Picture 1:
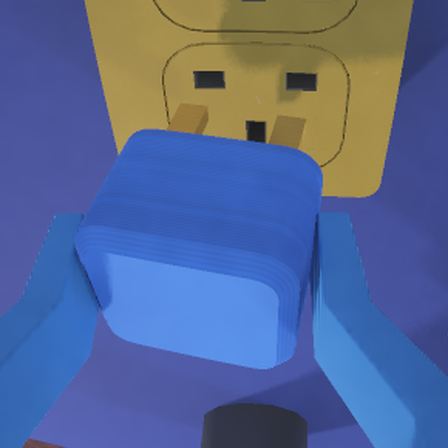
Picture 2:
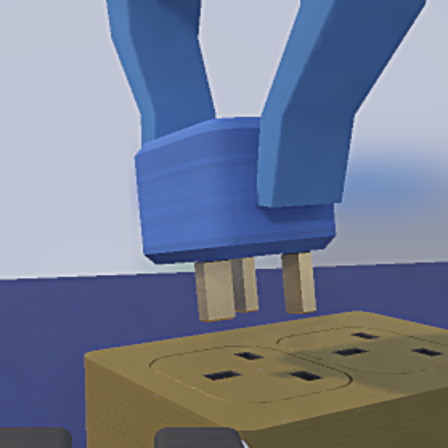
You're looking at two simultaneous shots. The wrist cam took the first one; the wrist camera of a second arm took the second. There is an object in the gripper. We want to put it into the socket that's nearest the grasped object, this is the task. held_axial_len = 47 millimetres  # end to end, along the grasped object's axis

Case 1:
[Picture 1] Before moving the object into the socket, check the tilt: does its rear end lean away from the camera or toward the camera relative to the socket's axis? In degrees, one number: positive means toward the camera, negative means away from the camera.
-1
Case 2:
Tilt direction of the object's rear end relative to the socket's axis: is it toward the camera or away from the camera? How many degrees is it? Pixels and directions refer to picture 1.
1° away
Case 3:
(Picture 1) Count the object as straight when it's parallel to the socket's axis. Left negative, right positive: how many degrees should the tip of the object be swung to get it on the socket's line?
-9°
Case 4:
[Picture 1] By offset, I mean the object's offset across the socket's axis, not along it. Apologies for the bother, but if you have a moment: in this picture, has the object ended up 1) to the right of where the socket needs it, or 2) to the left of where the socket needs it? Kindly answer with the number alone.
2
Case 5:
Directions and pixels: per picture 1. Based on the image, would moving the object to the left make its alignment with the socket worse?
Yes
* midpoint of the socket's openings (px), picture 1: (255, 111)
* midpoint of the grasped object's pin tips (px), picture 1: (243, 148)
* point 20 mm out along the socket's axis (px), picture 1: (250, 165)
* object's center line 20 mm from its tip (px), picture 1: (221, 209)
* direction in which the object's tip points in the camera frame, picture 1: [0.21, -0.76, 0.61]
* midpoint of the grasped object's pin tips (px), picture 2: (242, 316)
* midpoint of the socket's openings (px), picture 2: (246, 370)
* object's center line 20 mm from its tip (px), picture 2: (235, 237)
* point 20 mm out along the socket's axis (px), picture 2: (248, 293)
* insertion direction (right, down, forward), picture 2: [0.02, 0.98, 0.19]
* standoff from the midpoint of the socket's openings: 13.8 mm
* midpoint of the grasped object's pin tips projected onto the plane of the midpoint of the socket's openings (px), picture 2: (241, 369)
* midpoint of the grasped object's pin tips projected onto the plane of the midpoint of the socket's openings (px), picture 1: (248, 112)
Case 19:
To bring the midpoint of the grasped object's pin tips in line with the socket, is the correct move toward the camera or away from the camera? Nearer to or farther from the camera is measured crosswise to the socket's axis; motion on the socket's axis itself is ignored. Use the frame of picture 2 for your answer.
toward
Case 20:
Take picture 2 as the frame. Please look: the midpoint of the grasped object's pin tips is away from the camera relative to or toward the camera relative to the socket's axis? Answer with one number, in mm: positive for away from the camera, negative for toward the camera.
1.4
